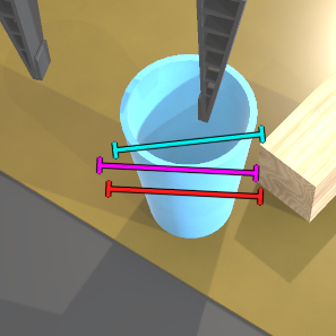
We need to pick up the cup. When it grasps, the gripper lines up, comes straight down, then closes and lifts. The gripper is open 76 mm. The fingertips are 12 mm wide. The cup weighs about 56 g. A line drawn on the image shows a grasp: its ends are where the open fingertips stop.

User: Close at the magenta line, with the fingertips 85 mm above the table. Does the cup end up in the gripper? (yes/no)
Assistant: no
